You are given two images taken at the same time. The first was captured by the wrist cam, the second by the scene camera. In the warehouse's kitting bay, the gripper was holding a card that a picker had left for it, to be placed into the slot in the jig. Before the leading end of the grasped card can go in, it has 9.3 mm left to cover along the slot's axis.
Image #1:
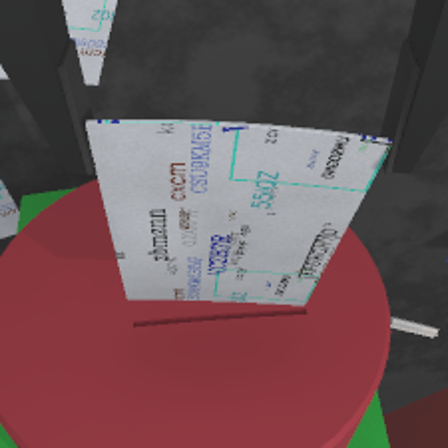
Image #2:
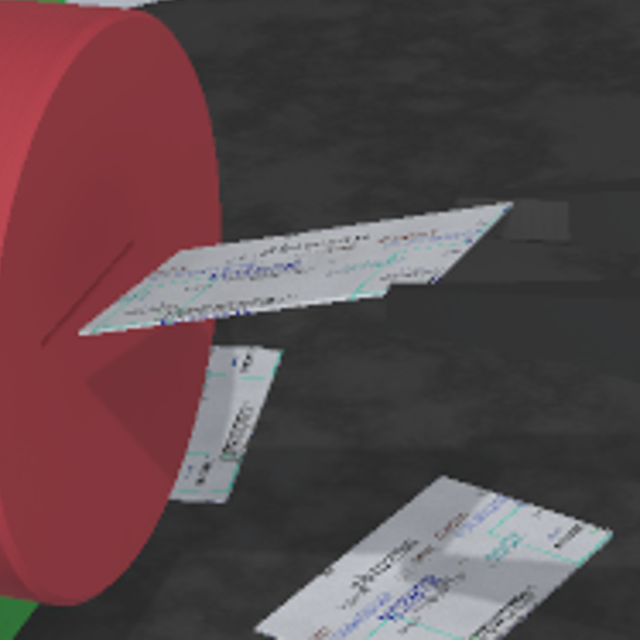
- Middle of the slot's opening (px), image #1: (220, 316)
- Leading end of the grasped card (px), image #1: (216, 300)
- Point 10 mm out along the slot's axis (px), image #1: (221, 298)
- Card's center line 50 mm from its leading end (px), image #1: (227, 220)
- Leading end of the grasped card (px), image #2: (130, 291)
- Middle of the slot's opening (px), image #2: (90, 291)
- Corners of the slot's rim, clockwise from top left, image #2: (136, 235), (137, 243), (42, 351), (41, 342)
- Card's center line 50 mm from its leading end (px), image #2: (324, 264)
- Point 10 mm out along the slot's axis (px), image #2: (130, 295)
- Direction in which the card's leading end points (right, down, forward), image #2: [-0.87, 0.20, 0.46]
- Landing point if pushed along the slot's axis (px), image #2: (93, 287)
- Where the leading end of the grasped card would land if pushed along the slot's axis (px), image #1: (216, 317)
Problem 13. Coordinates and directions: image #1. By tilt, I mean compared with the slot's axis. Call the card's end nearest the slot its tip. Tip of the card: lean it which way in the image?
Right
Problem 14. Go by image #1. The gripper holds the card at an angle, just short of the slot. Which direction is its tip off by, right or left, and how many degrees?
Left, 3 degrees
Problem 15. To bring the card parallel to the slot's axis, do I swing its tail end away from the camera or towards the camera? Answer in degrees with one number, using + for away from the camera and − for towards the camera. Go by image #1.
15
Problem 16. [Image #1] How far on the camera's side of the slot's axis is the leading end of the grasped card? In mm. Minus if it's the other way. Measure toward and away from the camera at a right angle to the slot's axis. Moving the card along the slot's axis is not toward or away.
0
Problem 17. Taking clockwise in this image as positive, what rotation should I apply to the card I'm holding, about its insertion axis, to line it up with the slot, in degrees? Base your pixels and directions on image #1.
-6°
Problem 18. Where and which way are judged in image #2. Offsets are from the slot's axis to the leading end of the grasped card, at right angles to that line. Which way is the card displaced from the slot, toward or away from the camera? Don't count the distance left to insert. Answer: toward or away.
away
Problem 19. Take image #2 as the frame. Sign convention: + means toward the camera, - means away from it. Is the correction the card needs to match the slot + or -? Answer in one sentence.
The correction is +.
